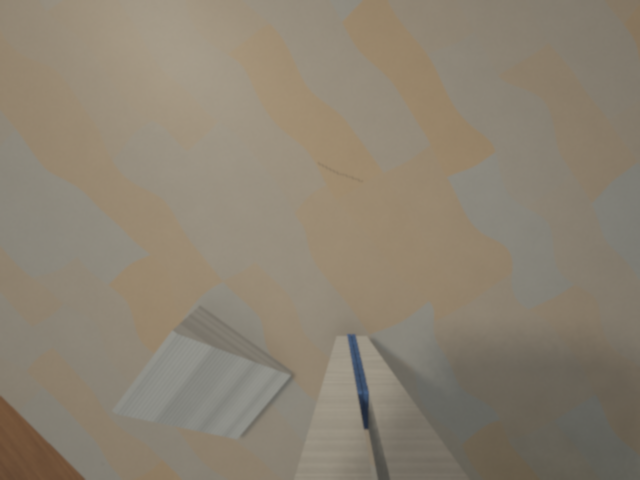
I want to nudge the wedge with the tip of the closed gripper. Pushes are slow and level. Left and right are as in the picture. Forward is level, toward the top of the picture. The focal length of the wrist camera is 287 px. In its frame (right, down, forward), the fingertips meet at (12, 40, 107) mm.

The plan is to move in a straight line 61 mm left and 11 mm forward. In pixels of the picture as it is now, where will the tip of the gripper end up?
(184, 318)

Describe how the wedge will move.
It slides, and turns counterclockwise by about 20° (seen from above).
